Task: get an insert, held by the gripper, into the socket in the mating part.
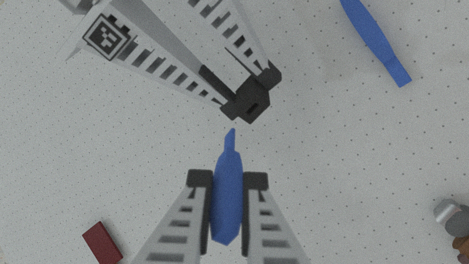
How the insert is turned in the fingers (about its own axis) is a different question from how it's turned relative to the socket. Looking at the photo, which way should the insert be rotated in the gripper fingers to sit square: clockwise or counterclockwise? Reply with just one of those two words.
counterclockwise

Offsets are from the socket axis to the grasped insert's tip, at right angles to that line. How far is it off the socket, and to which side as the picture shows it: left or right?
11 mm to the left

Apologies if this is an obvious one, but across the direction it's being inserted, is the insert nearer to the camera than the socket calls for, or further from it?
further
